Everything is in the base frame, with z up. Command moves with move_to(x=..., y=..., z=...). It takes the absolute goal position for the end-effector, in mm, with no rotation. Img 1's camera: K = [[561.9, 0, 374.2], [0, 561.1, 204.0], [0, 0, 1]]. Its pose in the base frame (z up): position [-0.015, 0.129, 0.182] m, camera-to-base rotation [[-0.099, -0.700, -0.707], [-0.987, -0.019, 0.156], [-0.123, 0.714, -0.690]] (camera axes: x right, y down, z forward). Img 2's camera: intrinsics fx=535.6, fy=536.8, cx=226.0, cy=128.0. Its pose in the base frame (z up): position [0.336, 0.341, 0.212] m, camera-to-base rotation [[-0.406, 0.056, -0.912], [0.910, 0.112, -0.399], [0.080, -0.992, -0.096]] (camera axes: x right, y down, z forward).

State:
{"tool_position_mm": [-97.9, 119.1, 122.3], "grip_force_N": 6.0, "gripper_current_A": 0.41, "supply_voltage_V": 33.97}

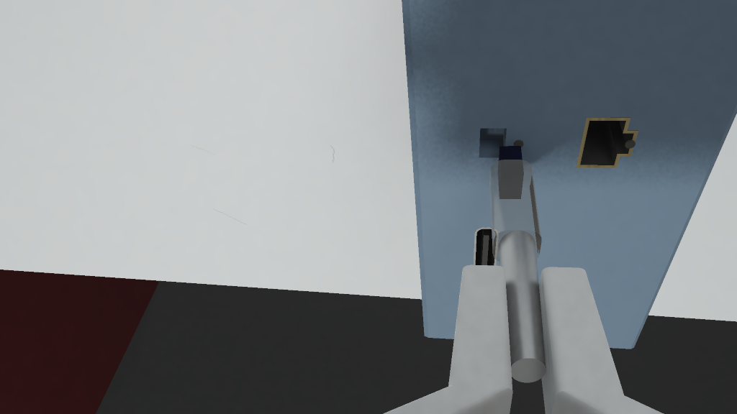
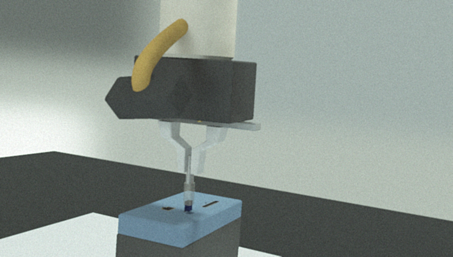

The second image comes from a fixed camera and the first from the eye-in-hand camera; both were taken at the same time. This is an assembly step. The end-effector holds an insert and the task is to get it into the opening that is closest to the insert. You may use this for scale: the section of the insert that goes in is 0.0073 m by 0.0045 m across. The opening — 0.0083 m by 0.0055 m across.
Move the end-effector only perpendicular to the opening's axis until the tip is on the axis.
move_to(x=-94.3, y=122.8, z=122.3)
